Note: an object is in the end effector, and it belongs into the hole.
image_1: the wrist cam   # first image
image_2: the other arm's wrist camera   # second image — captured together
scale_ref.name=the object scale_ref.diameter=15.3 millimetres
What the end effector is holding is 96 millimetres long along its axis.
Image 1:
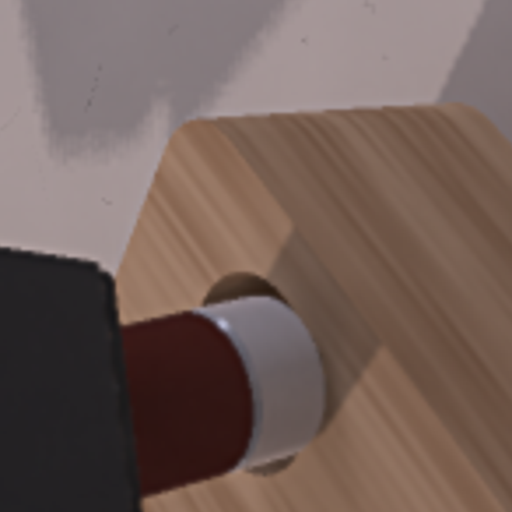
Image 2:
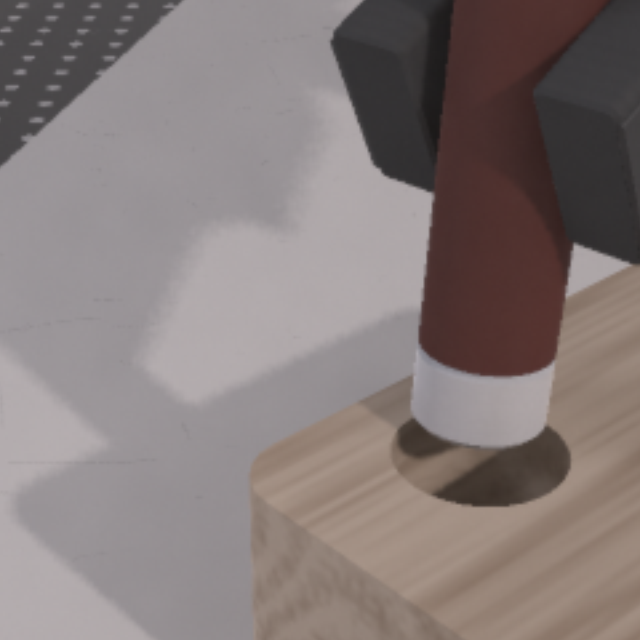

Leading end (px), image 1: [277, 374]
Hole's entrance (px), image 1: [250, 374]
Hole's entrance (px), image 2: [479, 453]
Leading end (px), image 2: [477, 419]
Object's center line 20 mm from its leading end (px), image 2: [498, 258]
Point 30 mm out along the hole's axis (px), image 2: [497, 208]
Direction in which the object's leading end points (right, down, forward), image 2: [-0.04, 0.89, 0.46]
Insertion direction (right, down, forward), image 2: [0.02, 0.85, 0.52]
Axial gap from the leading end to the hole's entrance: 0.8 mm
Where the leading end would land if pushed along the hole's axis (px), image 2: [476, 425]
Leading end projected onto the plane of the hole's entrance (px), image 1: [283, 373]
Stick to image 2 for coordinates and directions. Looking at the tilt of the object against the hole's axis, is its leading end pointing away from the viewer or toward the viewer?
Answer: Toward
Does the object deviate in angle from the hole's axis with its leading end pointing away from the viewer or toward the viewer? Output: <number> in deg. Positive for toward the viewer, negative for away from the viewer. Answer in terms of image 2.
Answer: 4
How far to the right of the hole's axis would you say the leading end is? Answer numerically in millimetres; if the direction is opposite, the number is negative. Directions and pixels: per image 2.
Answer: -0.6
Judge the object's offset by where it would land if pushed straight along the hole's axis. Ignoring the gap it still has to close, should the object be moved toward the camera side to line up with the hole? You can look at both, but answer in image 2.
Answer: Yes
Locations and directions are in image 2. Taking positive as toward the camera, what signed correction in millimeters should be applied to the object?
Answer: +5.5 mm
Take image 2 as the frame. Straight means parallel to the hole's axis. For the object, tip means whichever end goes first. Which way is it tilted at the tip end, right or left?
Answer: left
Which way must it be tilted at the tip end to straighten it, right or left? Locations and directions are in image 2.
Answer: right
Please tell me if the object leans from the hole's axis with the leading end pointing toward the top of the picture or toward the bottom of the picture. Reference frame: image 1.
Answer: Up
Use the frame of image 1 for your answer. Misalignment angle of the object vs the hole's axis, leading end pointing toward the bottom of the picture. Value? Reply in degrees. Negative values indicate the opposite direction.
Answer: -4
